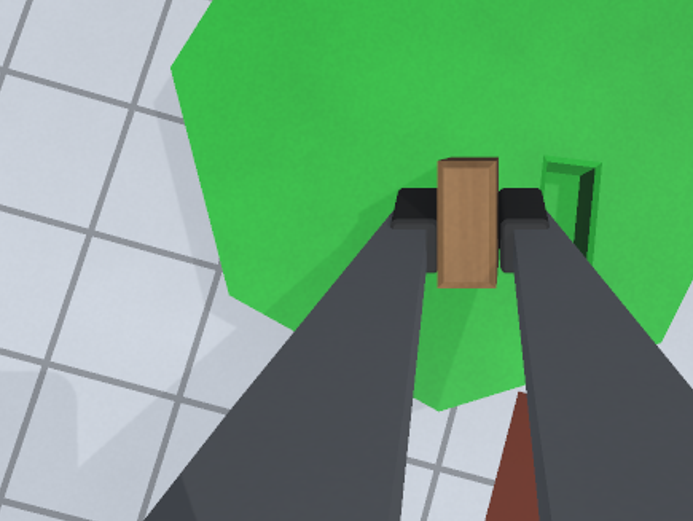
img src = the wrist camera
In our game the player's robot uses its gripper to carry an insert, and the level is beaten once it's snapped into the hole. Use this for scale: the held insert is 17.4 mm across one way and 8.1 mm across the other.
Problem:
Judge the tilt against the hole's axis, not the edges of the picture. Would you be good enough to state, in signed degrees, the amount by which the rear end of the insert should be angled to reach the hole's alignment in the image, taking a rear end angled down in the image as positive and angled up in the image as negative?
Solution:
-9°
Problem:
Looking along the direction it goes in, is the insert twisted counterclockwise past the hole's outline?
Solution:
Yes.
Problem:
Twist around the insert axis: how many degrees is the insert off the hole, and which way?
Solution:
7°, counterclockwise
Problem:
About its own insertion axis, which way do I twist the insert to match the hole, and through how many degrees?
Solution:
Clockwise, through 7 degrees.
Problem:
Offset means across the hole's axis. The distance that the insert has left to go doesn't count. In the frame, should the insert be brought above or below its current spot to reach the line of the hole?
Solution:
Below
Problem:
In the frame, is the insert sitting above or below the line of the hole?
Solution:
Above
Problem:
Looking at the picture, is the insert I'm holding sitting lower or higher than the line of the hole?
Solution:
higher
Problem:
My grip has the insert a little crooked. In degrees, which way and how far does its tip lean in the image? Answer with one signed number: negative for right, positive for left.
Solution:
-8°
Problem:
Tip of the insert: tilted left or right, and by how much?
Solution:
Right by 8°
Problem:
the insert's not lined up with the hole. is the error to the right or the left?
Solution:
to the left
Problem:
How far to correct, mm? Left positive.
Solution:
-16 mm
